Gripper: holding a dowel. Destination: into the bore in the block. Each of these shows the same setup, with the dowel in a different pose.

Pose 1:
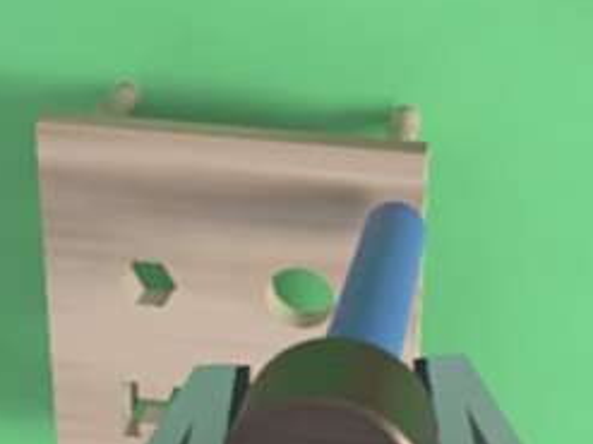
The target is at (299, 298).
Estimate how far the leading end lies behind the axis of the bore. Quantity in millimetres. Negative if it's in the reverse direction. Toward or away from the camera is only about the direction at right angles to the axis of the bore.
-21.2
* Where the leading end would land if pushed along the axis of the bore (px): (400, 208)

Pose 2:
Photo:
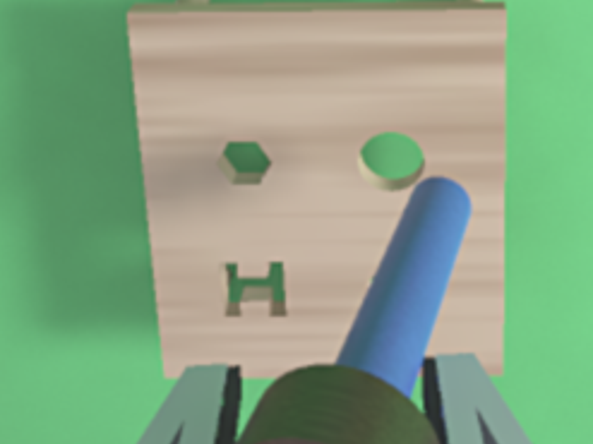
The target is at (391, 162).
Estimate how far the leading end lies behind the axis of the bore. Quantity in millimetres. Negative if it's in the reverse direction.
-5.9
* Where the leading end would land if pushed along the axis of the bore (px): (442, 133)

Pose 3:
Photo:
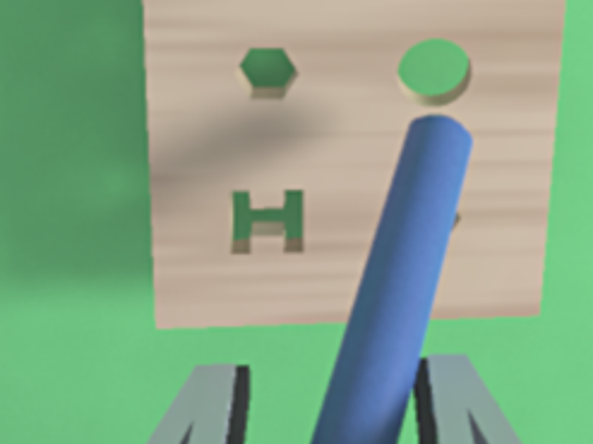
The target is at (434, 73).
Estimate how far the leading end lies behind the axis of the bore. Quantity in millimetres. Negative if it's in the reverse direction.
2.4
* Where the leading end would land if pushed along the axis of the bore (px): (433, 87)

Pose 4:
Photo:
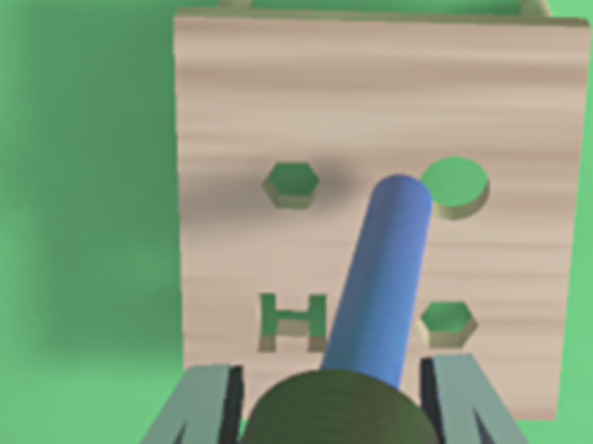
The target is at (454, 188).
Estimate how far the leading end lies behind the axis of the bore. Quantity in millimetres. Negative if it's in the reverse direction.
-2.9
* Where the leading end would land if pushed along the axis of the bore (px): (402, 175)

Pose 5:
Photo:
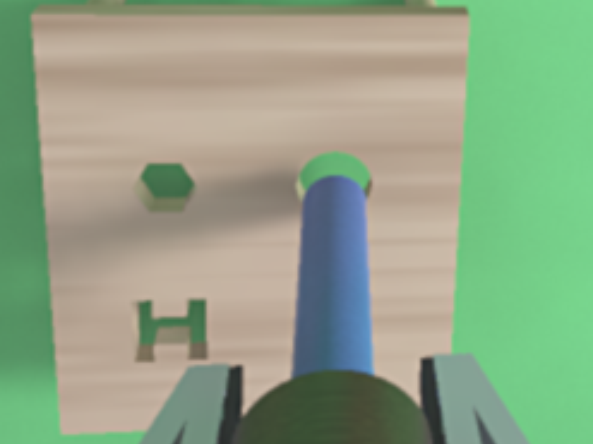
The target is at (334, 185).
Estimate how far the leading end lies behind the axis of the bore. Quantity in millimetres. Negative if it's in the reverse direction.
0.0
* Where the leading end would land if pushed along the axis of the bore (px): (334, 185)

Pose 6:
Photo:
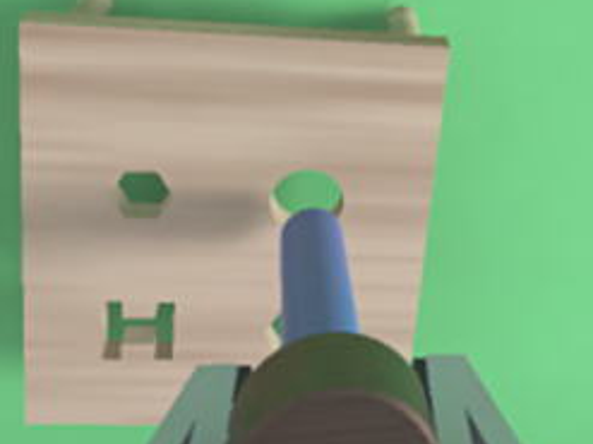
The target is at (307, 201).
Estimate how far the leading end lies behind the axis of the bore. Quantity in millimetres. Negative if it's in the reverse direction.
1.2
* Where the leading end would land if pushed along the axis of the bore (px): (312, 207)
